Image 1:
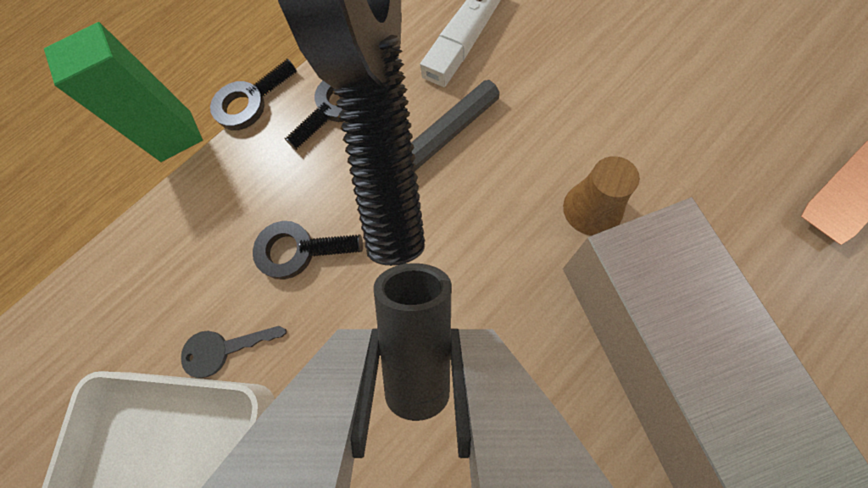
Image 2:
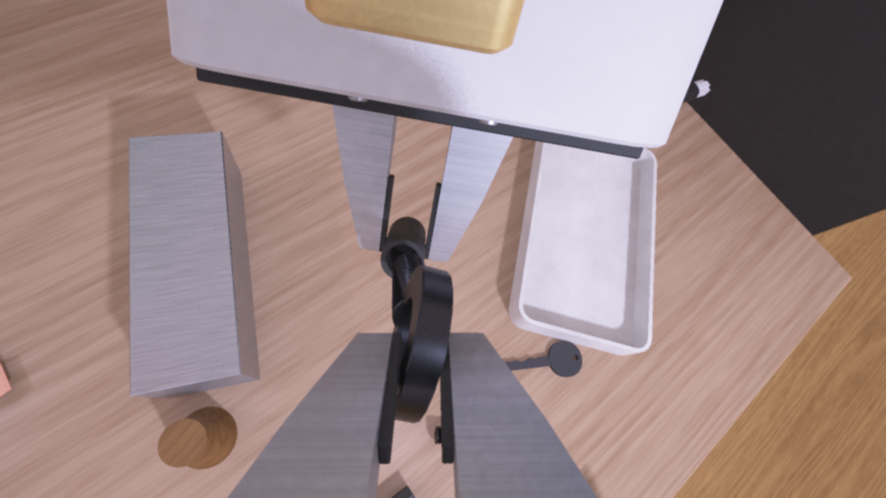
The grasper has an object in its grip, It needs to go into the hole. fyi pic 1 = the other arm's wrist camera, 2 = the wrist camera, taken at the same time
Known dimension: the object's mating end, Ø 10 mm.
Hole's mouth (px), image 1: (412, 285)
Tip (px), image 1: (396, 249)
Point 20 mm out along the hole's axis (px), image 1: (407, 181)
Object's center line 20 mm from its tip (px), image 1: (377, 131)
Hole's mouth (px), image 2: (402, 260)
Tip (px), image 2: (408, 267)
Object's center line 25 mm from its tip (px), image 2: (412, 304)
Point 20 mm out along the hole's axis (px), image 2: (397, 285)
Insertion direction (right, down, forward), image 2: [-0.01, -0.32, 0.95]
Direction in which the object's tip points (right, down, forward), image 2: [-0.09, -0.32, 0.94]
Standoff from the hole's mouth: 8.3 mm
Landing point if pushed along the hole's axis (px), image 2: (410, 258)
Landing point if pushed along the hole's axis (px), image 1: (399, 289)
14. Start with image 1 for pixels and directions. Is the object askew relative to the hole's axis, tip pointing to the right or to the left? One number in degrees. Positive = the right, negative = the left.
5
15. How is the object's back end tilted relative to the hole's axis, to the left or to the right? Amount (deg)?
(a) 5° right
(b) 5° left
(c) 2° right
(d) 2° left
b
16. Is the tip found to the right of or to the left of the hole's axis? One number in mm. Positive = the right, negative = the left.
-2.4
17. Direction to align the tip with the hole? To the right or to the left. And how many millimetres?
2.4 mm right
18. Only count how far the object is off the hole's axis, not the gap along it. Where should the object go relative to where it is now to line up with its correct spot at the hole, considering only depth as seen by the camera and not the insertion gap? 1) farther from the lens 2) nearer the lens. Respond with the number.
1
